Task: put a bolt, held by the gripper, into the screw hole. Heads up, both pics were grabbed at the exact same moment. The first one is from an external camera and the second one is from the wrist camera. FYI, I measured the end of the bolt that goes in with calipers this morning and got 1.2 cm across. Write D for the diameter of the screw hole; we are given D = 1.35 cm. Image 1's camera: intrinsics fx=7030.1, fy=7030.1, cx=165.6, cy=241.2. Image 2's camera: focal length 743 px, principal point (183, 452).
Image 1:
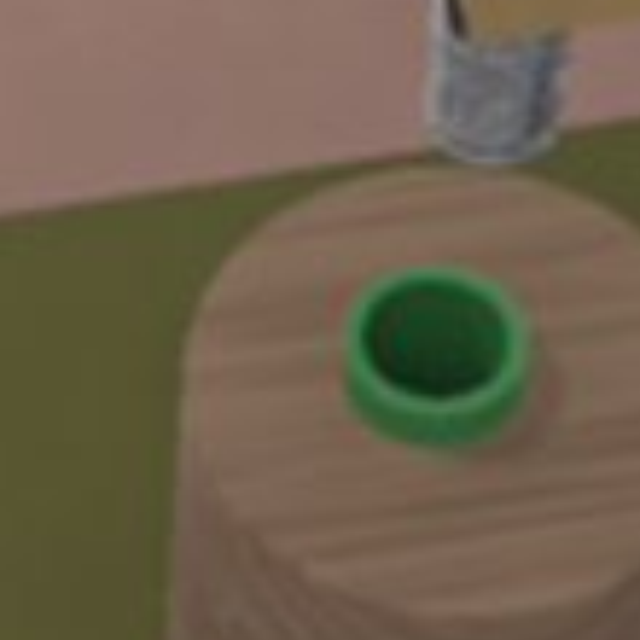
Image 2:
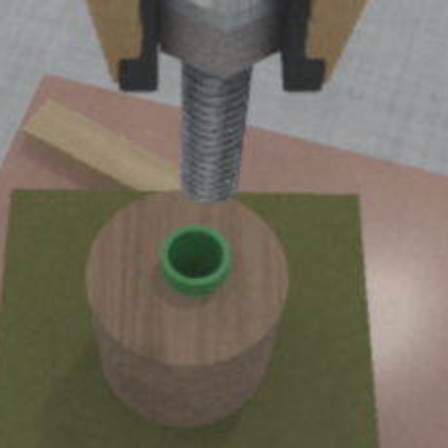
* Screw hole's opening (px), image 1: (435, 339)
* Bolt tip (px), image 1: (491, 114)
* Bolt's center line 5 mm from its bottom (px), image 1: (495, 78)
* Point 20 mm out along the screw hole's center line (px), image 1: (450, 206)
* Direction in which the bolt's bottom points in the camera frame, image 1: [-0.03, 0.59, 0.81]
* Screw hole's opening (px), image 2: (195, 254)
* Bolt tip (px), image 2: (209, 181)
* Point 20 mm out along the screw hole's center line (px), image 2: (198, 200)
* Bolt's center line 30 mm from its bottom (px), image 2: (217, 57)
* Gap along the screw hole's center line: 30 mm
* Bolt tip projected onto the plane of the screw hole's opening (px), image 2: (202, 266)
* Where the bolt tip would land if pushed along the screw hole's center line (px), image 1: (467, 318)
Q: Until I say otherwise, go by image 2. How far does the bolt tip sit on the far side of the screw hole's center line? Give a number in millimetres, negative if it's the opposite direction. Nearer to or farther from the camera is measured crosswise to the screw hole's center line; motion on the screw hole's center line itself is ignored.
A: -3
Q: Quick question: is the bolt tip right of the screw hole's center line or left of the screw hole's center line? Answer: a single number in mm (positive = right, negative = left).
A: 2
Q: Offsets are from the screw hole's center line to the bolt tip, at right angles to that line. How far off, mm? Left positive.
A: -2 mm
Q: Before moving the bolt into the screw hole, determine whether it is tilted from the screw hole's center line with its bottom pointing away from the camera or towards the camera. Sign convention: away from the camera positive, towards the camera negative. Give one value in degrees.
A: 0
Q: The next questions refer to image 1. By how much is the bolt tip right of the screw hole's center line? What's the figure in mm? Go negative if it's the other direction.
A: 3
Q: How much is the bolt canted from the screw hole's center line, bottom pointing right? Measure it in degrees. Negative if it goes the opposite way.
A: 0
